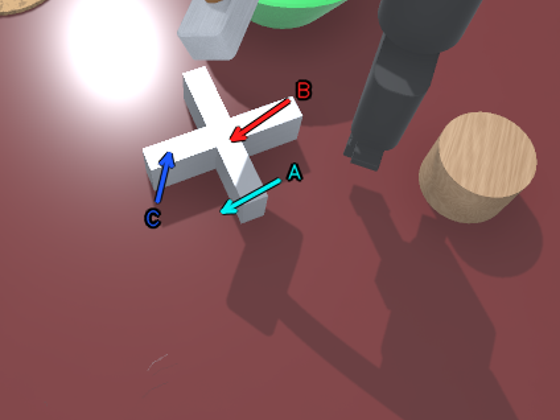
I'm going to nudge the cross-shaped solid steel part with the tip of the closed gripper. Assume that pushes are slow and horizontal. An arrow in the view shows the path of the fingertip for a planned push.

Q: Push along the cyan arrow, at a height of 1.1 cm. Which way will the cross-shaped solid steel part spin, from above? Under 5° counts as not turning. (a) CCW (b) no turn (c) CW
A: c
